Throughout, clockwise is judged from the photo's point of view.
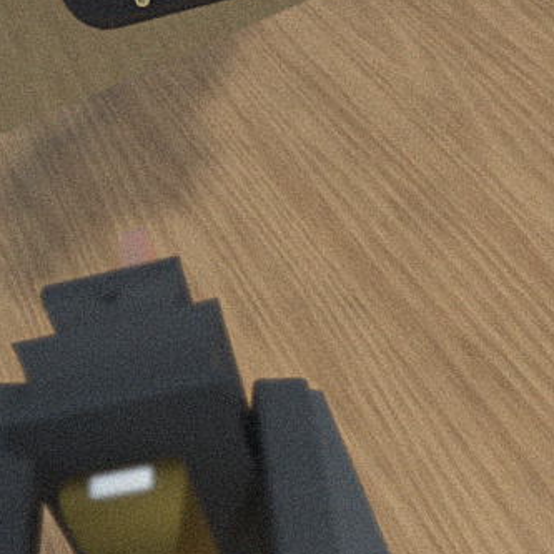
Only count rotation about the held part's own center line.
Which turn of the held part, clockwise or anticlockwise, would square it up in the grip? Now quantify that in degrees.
15 degrees clockwise
